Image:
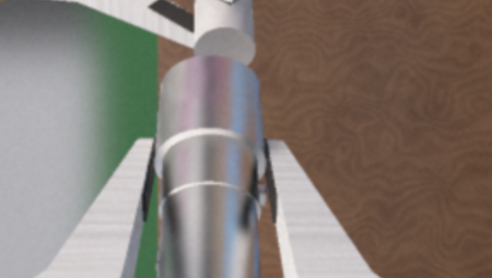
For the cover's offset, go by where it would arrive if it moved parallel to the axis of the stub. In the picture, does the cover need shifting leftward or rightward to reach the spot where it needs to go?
It needs shifting rightward.

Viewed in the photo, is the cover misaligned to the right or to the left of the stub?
Left

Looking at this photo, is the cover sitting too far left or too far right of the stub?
It's sitting too far left.

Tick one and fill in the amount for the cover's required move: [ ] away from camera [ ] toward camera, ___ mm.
Toward camera, 2.6 mm

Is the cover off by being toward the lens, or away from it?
Away from the lens, 2.6 mm.

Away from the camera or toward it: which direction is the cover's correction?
Toward the camera.
